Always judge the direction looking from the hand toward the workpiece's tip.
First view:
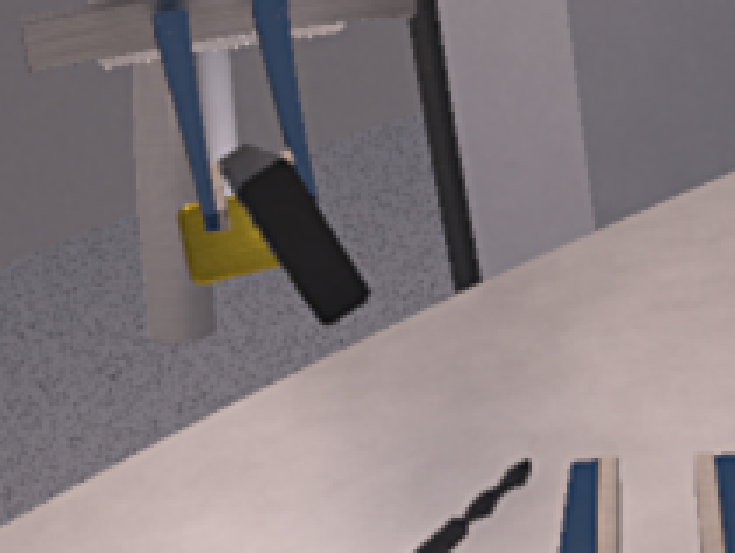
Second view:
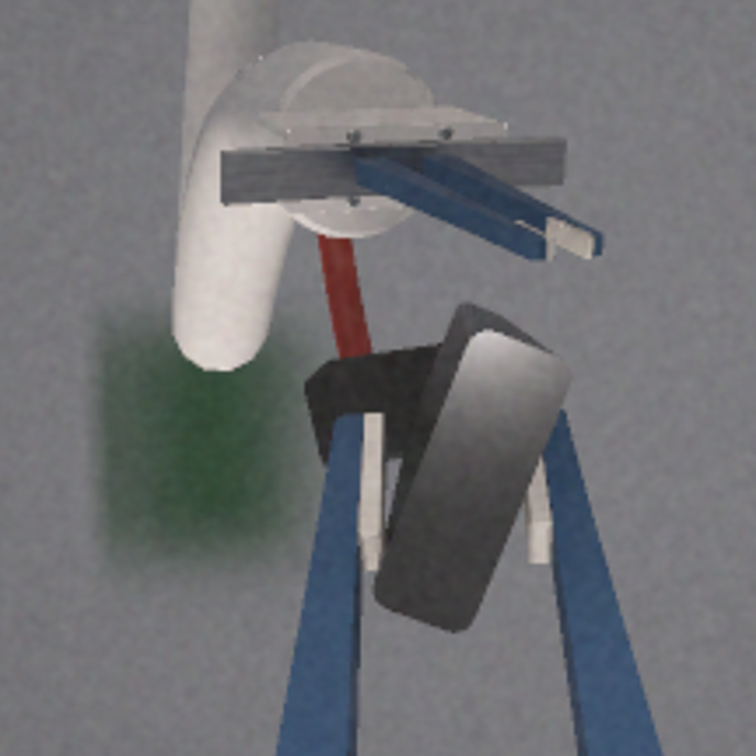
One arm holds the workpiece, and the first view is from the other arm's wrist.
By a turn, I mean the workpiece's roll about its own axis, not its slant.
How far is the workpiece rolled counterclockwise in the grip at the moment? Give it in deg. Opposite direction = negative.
-24
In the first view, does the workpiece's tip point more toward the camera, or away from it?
toward
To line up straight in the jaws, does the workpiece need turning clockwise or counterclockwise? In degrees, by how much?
24° counterclockwise
